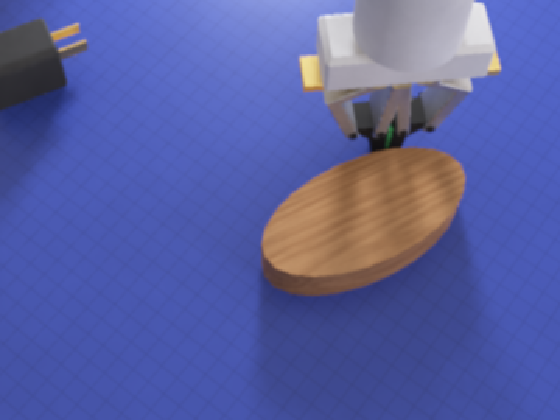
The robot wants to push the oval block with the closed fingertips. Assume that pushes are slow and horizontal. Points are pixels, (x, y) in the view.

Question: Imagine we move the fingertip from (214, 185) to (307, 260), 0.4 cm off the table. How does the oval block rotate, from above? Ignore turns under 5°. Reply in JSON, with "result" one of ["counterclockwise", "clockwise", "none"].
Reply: {"result": "counterclockwise"}

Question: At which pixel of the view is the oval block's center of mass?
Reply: (363, 220)

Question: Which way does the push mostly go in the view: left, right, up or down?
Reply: right
